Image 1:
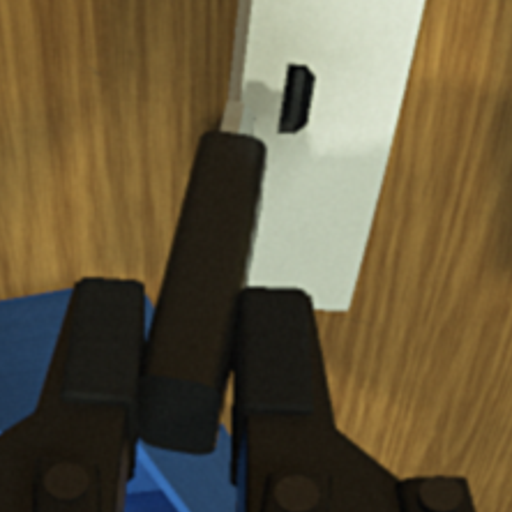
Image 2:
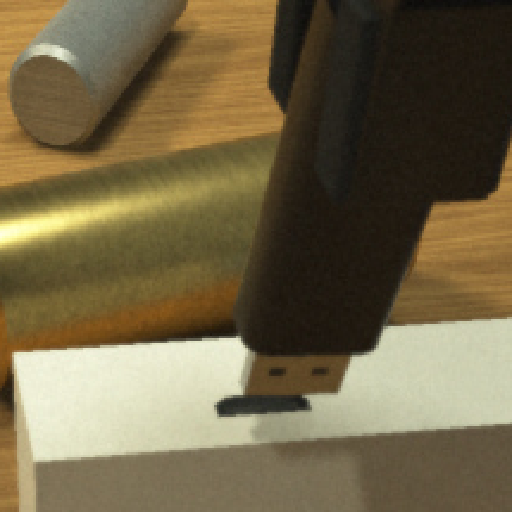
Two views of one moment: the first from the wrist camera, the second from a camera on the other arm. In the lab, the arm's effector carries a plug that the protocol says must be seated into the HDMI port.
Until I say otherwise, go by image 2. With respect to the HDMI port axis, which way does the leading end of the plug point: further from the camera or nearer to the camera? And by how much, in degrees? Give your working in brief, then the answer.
If it were straight, the plug would be seen about 56° from end-on
It's seen about 51° from end-on
Its back end leans 56 - 51 = 5° nearer to the camera, so its leading end points further from the camera
Final answer: Further, 5°
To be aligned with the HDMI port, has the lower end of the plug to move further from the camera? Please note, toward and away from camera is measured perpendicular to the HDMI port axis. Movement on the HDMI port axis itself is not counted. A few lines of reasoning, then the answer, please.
Image 2: leading end at (286, 384), HDMI port at (261, 403)
Image 1: leading end at (239, 134), HDMI port at (297, 100)
Let g be the gap along the axis, d the offset away from image 2's camera, and s the offset to the right in image 2
s ≈ 3.1 mm
In image 2 it looks 2.9 mm out along the axis: 0.82 g + 0.57 d - 0.01 s = 2.9
In image 1 it looks -9.3 mm across the axis (right is positive): 0.87 d - 0.49 s = -9.3
Solving: g = 9.8 mm, d = -8.9 mm
Final answer: Yes
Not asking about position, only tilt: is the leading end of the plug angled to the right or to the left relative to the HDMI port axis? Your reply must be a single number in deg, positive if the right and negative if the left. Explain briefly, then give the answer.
Leading end at (286, 384)
20 mm back along its center line: (328, 259)
If it were straight, that would be at (307, 247)
The difference has a component of 21.9 px to the right
At about 7.91 px/mm, that's 21.9 / 7.91 = 2.8 mm
Its back end leans asin(2.8 / 20) = 8° that way, so its leading end points to the left
Final answer: -8
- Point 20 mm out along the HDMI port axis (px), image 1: (302, 182)
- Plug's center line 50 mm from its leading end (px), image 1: (177, 415)
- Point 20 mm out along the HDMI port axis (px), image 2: (279, 277)
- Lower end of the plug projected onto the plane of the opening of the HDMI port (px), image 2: (277, 442)
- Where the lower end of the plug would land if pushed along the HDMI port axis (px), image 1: (239, 96)
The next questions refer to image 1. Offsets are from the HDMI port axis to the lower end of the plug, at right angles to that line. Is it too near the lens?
Yes
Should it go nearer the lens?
No
